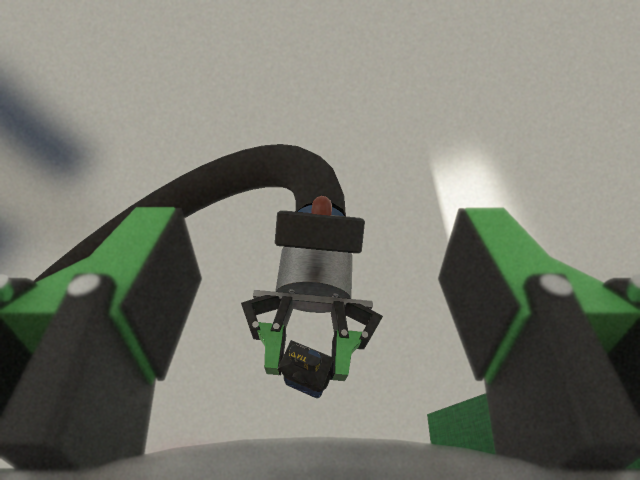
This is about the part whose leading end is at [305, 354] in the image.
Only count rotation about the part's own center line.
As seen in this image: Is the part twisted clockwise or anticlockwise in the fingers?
clockwise

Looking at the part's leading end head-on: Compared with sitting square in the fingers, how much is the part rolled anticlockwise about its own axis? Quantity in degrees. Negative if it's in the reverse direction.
-18.0

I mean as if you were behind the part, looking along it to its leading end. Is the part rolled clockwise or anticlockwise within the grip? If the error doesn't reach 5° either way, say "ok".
anticlockwise
